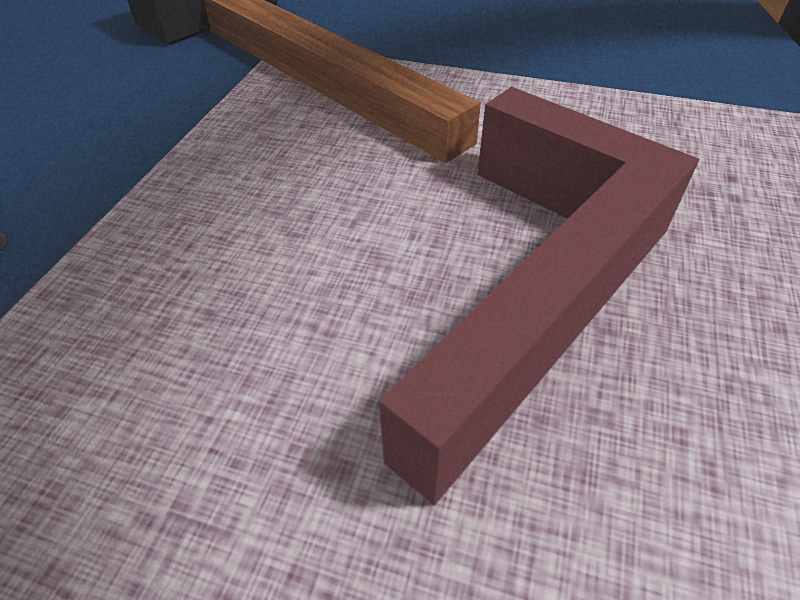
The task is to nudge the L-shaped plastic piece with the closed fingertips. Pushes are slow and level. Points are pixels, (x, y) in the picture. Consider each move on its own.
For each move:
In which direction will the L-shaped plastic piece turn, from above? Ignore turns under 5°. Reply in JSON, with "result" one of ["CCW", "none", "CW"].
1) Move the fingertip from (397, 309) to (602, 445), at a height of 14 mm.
{"result": "CCW"}
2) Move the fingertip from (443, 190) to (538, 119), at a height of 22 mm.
{"result": "CW"}
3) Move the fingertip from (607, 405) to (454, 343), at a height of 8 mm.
{"result": "CW"}
